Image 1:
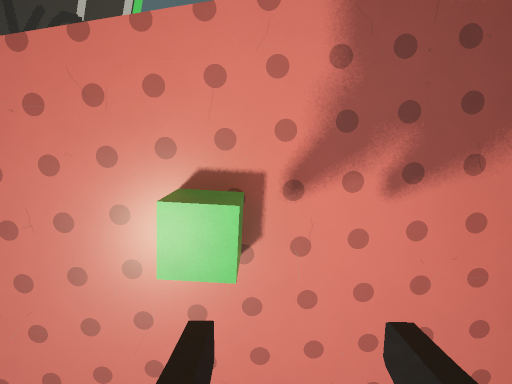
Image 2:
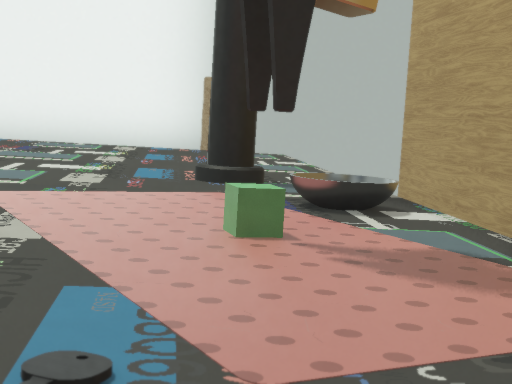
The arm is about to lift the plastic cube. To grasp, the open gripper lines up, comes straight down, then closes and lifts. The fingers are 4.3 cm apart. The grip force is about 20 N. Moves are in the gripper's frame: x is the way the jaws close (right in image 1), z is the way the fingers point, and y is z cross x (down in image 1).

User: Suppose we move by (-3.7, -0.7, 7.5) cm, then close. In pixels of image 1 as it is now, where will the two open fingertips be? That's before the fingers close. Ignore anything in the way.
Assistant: (161, 227) and (248, 228)

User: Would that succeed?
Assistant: Yes
